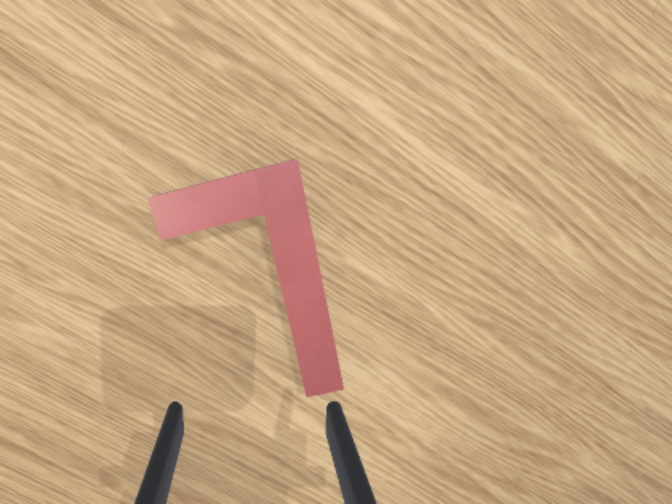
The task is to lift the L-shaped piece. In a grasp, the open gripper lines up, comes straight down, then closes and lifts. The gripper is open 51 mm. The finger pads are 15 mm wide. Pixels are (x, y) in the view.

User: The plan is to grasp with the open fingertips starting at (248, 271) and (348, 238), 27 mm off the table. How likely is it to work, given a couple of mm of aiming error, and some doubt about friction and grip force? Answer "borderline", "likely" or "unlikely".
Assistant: borderline
